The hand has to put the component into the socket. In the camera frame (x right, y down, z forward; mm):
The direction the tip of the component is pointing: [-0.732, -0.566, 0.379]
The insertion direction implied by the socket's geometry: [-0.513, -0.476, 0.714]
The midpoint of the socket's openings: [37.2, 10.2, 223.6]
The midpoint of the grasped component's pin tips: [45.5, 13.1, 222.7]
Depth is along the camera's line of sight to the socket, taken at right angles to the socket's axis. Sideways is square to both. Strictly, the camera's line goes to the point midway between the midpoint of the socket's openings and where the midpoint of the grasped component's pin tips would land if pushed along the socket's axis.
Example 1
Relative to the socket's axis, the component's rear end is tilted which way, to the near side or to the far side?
Far side
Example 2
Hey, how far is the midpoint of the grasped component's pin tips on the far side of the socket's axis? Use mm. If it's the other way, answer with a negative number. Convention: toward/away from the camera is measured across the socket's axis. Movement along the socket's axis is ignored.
+5
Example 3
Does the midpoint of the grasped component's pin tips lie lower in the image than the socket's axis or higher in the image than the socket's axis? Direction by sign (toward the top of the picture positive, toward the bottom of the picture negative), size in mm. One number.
+3
